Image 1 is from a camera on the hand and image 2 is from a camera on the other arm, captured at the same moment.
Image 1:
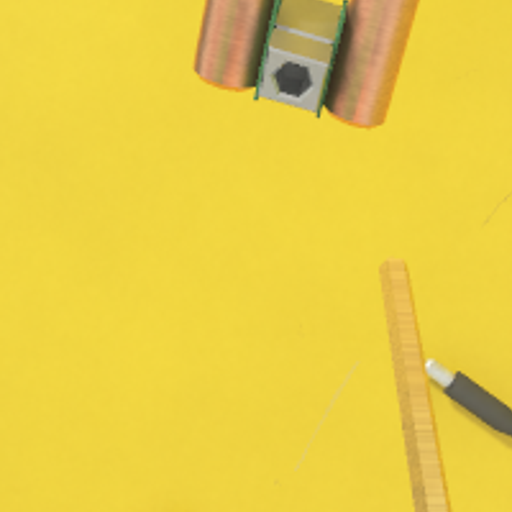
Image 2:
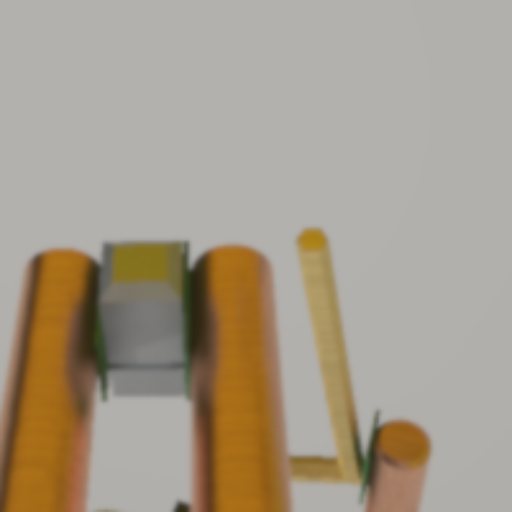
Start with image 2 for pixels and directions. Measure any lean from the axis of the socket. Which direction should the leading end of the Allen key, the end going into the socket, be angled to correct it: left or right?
right

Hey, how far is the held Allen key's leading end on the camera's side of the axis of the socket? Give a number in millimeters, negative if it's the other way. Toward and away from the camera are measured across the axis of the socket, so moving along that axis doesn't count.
-26

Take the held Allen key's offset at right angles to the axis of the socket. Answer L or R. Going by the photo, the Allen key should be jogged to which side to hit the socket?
L

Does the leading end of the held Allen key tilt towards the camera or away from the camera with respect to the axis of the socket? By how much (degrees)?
0°

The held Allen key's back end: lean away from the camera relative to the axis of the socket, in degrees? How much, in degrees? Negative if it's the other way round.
0

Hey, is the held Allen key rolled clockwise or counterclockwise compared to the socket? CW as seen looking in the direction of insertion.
counterclockwise
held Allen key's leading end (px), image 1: (393, 267)
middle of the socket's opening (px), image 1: (292, 81)
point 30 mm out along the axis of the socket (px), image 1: (266, 182)
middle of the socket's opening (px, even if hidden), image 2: (151, 368)
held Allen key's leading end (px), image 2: (311, 238)
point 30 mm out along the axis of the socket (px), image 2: (162, 470)
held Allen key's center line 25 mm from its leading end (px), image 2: (327, 328)
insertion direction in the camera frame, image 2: [-0.04, -0.69, -0.73]
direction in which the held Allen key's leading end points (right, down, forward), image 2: [-0.19, -0.68, -0.71]
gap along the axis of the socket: 6 mm
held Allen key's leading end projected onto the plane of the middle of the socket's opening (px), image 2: (313, 215)
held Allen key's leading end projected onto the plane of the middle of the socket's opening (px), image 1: (395, 248)
